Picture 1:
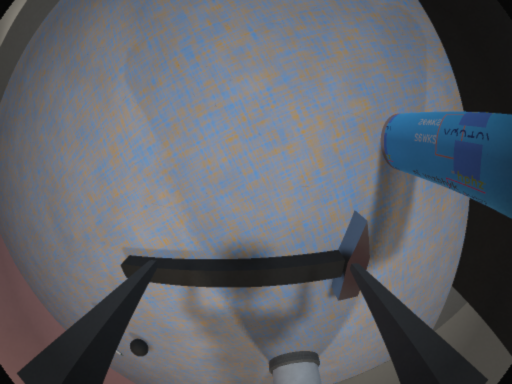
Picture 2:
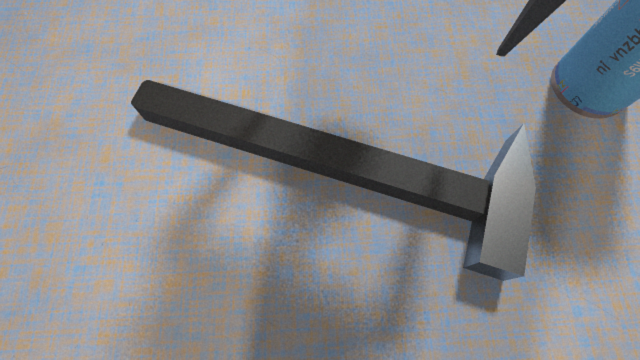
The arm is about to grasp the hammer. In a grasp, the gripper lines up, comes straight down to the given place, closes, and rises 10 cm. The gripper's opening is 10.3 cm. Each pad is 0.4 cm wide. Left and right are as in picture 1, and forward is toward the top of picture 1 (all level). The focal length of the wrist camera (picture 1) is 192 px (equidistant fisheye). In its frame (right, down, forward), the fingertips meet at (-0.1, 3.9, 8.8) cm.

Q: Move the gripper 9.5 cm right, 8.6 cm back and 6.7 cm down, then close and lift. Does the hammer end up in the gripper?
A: Yes

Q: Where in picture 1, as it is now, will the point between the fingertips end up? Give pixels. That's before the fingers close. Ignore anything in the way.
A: (342, 285)

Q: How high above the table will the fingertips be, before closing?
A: 0.5 cm

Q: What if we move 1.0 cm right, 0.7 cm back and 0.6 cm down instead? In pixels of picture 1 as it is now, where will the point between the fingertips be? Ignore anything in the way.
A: (272, 274)
